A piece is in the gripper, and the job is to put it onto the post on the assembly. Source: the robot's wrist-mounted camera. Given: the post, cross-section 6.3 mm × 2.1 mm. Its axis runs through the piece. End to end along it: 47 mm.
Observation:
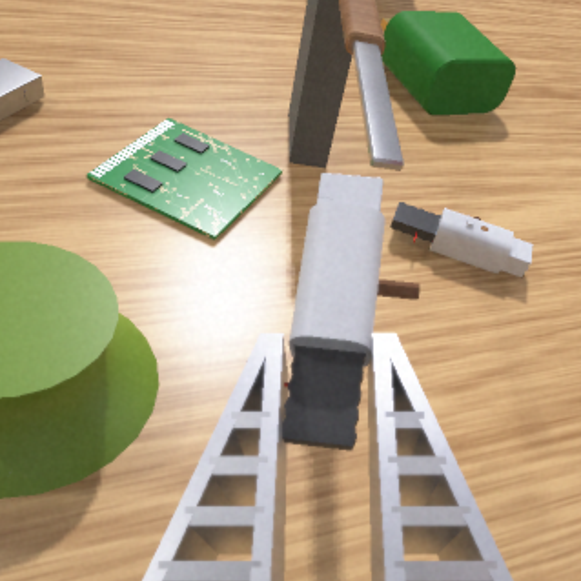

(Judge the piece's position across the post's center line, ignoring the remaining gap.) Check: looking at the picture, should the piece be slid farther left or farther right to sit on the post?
Farther right

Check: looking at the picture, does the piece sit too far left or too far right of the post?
Too far left

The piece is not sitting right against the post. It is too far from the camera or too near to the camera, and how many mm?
Too near to the camera, by 1.3 mm.

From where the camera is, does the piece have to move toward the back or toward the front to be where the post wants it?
back

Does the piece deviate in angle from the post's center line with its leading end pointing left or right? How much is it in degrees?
Right, 13°

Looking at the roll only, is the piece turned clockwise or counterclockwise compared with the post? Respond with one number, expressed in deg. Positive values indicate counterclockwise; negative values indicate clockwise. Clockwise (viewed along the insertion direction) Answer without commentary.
+12

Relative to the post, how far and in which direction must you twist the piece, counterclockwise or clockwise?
Twist it 12° clockwise.

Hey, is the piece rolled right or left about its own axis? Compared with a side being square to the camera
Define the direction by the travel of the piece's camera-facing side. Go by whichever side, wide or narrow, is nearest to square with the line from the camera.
Left

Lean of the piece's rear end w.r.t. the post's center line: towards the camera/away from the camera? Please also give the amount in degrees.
Away, 16°

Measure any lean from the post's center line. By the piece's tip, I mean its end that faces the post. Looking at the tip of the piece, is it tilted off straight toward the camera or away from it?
Toward

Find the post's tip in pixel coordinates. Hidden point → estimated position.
(387, 165)

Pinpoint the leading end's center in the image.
(352, 186)

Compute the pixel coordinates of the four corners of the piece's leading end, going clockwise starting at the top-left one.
(321, 171), (383, 177), (381, 200), (322, 194)

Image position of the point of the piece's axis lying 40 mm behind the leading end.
(323, 400)

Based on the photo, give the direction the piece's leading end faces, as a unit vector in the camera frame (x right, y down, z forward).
[0.12, -0.93, 0.34]

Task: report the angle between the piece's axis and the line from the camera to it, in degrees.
54°

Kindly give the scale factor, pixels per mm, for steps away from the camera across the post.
4.7

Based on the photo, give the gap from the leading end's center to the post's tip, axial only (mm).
5.9 mm

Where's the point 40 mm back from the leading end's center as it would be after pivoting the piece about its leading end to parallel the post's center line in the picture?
(373, 361)

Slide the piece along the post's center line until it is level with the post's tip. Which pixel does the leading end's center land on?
(349, 167)
